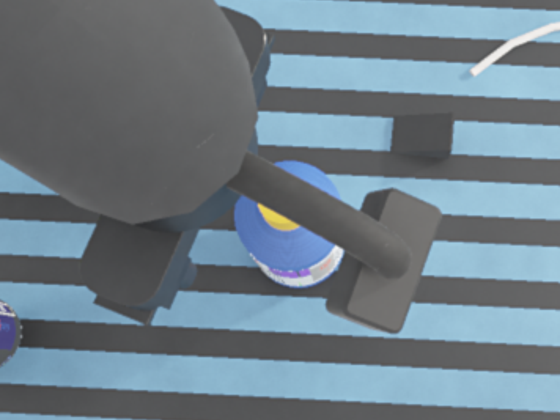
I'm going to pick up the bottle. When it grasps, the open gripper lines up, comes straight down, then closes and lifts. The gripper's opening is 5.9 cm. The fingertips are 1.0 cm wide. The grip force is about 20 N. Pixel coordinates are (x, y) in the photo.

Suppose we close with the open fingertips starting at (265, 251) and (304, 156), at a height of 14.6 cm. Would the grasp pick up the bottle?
Yes
